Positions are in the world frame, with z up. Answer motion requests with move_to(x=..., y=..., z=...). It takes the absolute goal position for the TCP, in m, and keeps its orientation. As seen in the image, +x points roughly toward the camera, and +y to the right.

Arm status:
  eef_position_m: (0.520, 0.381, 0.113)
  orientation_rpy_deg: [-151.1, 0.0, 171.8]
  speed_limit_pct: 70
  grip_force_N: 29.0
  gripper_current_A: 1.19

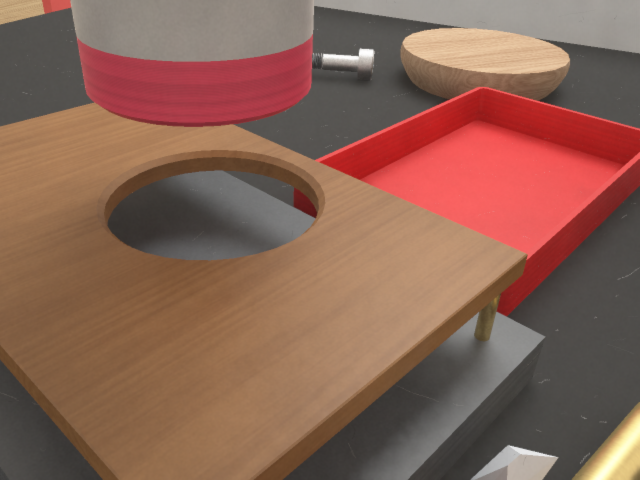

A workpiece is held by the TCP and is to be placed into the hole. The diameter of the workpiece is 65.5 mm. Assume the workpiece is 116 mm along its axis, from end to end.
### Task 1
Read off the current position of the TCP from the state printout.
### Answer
(0.520, 0.381, 0.113)

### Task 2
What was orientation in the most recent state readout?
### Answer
[-151.1, 0.0, 171.8]

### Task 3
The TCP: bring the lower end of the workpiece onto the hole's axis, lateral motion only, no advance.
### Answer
move_to(x=0.521, y=0.383, z=0.113)

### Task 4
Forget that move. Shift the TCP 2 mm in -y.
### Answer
move_to(x=0.520, y=0.379, z=0.113)
